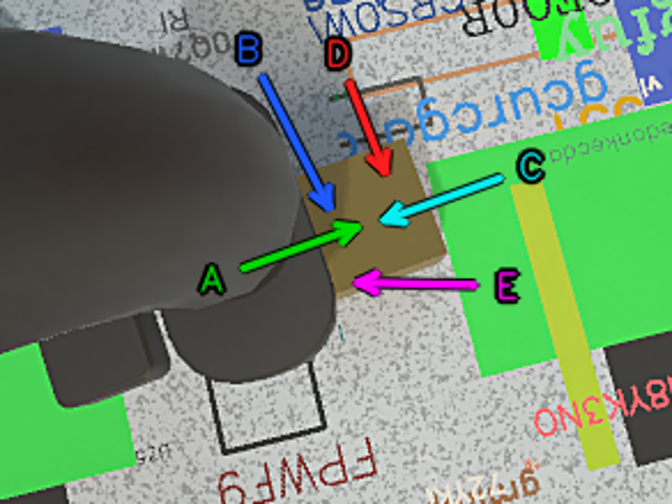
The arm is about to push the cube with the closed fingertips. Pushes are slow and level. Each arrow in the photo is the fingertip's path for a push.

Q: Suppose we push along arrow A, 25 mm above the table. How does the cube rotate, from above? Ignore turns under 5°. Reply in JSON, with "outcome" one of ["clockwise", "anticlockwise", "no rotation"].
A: {"outcome": "no rotation"}

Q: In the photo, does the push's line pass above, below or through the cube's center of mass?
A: Through it

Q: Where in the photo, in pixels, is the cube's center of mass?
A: [367, 222]
